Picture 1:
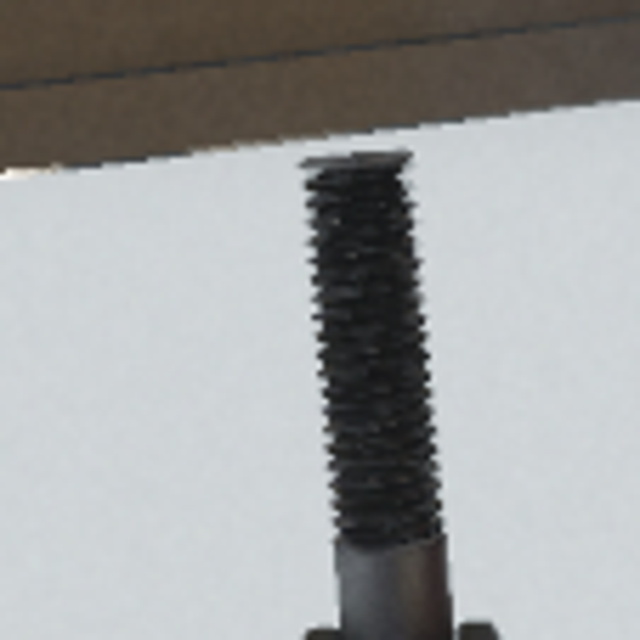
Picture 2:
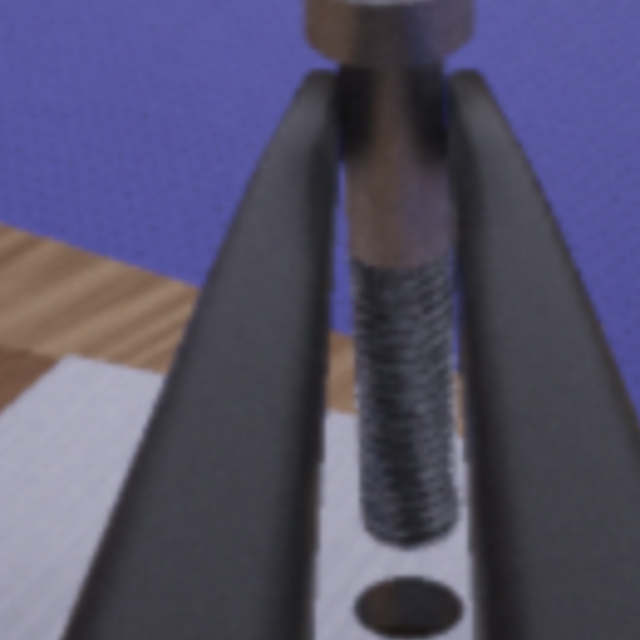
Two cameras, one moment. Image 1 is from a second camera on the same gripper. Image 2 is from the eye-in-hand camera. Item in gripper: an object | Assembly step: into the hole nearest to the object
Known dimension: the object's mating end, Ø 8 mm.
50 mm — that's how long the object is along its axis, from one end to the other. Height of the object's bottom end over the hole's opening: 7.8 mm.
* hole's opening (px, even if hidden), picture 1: (351,38)
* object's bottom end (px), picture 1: (355,155)
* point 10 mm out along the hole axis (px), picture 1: (359,188)
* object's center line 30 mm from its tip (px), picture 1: (394,592)
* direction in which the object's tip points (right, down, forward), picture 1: [-0.09, -0.98, -0.15]
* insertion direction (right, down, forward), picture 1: [-0.05, -0.96, -0.28]
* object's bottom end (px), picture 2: (410,520)
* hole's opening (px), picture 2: (408,608)
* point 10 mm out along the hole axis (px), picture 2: (409,497)
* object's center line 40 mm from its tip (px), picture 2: (391,79)
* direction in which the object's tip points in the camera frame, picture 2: [0.04, 0.92, 0.40]
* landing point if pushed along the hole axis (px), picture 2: (410,606)
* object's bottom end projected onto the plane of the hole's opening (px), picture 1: (349,38)
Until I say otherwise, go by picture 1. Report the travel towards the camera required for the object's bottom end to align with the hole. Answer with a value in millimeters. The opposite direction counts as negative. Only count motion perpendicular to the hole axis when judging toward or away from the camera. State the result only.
+0.2
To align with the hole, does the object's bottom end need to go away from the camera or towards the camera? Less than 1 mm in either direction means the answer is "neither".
neither
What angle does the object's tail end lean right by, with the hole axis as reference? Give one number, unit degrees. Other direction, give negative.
+1.9
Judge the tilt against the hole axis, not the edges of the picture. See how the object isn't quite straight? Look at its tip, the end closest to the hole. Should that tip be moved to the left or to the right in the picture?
Right
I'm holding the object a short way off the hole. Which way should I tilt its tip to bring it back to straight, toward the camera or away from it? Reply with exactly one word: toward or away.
toward
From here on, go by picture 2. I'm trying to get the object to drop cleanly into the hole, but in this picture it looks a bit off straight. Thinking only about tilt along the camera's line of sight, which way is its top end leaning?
Toward the camera
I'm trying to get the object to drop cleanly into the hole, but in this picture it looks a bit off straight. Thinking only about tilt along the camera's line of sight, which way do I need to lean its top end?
Away from the camera
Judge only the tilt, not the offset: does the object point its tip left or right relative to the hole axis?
right
